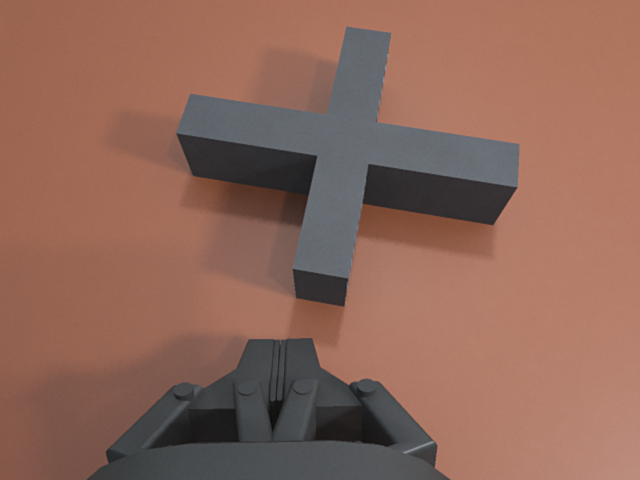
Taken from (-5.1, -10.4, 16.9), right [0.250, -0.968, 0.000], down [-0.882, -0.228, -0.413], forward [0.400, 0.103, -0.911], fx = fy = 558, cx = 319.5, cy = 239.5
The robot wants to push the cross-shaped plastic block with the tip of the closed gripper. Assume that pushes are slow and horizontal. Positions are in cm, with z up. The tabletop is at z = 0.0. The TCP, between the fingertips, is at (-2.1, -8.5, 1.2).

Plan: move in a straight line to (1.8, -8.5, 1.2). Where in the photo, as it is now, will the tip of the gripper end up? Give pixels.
(317, 239)

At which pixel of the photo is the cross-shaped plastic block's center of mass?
(345, 161)

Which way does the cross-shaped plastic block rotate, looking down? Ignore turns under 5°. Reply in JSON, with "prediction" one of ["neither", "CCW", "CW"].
{"prediction": "neither"}

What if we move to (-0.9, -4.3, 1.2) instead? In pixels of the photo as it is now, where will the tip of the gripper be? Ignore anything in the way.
(156, 289)

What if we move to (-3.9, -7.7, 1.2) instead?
(234, 417)
